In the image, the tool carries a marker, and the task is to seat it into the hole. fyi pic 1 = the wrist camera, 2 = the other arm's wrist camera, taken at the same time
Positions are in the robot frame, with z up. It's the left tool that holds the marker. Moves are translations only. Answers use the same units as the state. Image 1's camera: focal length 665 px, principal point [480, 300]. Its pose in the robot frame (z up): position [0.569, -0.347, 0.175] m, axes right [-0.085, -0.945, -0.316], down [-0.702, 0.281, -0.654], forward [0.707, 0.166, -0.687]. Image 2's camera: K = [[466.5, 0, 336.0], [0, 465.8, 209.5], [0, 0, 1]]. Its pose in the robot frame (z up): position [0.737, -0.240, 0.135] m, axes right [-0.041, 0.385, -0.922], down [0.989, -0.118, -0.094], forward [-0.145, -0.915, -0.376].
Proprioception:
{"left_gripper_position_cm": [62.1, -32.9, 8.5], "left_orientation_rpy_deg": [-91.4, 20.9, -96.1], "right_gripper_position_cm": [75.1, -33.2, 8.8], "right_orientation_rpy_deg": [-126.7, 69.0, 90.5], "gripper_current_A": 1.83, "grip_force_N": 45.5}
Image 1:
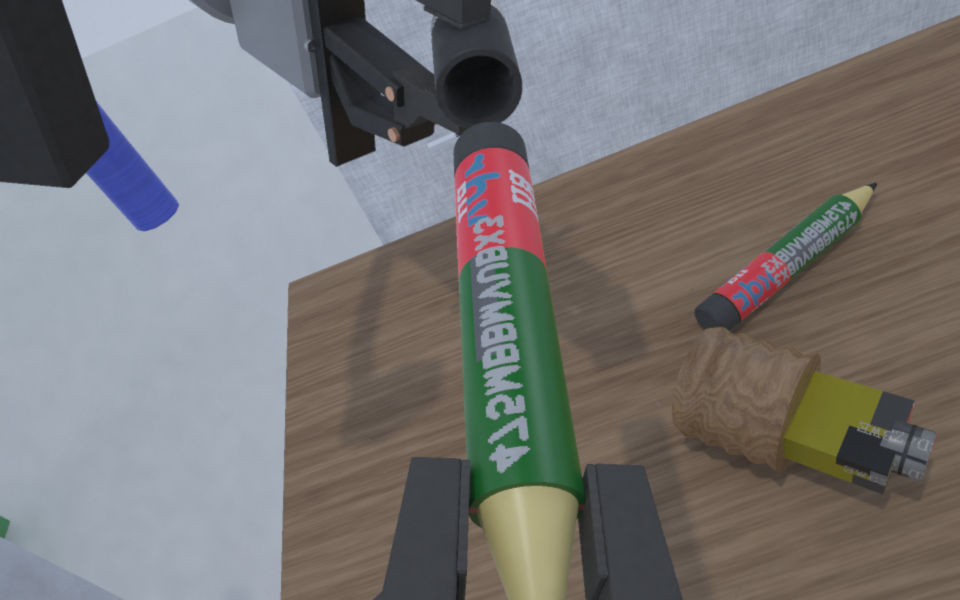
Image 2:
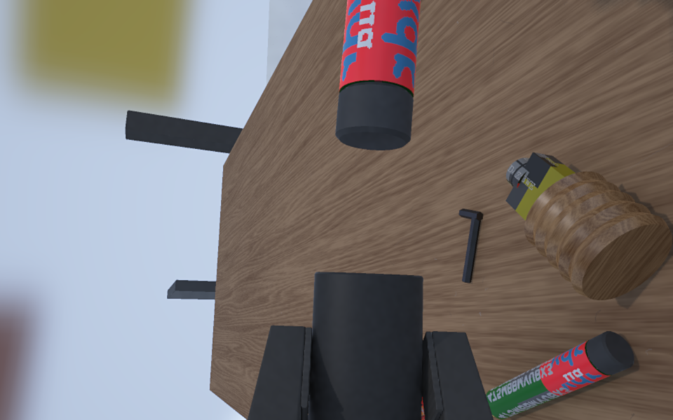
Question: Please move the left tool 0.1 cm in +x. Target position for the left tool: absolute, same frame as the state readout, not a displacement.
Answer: [62.2, -32.9, 8.5]
